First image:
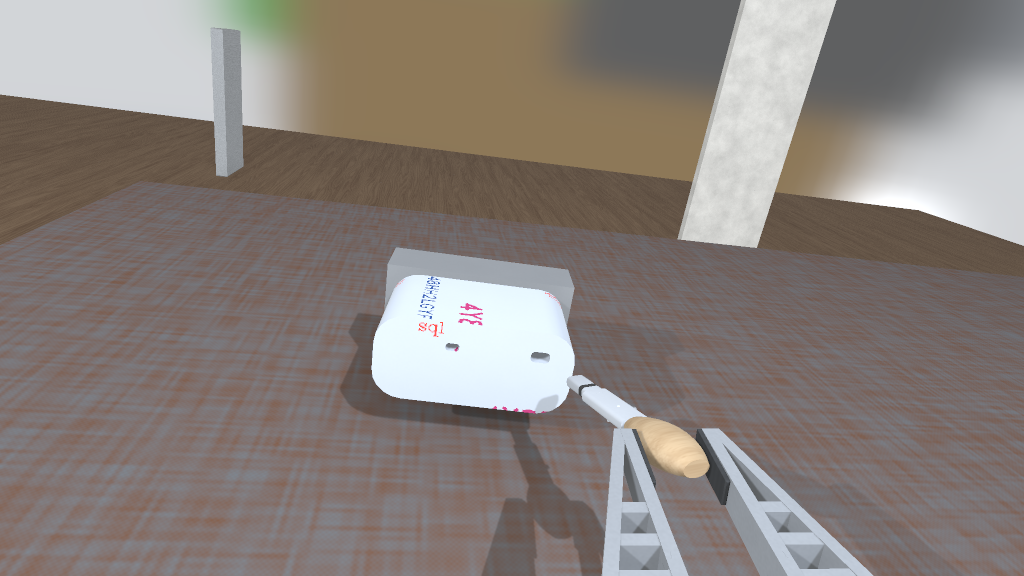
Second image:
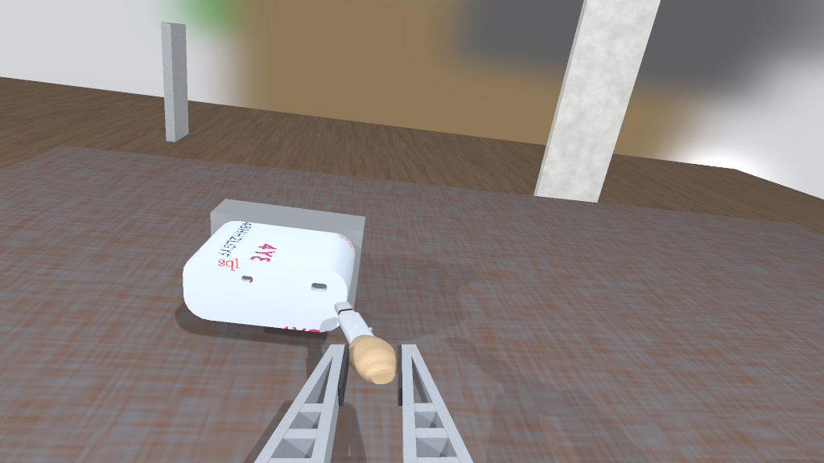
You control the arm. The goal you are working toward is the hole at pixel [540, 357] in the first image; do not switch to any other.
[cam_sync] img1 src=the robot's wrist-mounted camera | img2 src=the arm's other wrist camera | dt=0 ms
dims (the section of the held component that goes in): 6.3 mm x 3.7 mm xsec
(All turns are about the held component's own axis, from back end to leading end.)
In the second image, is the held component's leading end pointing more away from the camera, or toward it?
away
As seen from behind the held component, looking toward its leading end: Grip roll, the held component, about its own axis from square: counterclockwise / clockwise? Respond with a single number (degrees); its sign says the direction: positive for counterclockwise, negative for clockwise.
2
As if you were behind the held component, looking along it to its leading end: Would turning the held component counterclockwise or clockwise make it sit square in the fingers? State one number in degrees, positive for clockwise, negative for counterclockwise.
2
